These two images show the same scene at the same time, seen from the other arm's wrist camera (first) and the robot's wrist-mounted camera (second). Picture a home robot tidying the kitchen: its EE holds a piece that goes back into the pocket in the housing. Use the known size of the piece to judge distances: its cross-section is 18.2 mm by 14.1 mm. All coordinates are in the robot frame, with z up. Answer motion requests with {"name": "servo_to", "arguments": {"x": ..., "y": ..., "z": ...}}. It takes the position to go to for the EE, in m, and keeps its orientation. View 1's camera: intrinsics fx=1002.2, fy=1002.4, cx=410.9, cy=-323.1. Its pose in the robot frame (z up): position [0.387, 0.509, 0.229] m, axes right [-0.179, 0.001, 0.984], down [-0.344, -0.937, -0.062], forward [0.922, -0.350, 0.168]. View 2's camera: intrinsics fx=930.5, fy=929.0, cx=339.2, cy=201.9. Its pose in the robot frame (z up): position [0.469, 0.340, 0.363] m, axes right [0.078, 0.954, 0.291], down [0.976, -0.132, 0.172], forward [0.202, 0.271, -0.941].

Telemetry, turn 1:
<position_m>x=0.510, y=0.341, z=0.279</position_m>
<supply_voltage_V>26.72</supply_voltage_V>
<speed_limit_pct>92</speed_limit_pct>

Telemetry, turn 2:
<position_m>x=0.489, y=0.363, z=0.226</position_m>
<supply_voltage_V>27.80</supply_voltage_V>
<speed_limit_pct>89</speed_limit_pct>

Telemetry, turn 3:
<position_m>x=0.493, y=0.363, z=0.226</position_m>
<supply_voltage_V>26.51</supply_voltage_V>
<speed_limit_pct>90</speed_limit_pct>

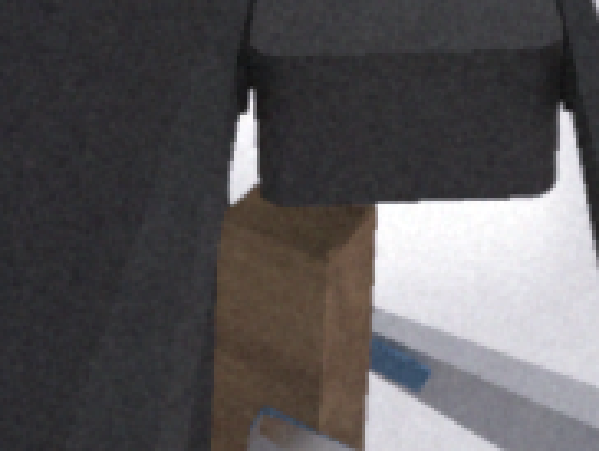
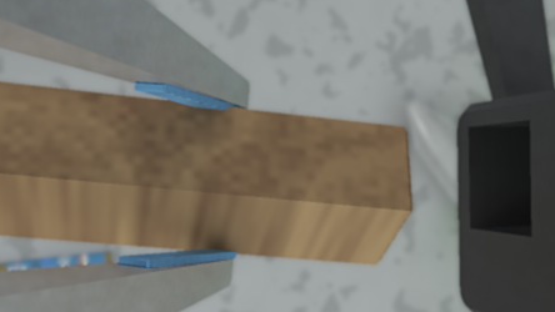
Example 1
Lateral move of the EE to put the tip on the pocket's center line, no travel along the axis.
{"name": "servo_to", "arguments": {"x": 0.489, "y": 0.363, "z": 0.237}}
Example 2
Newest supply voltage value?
26.51 V
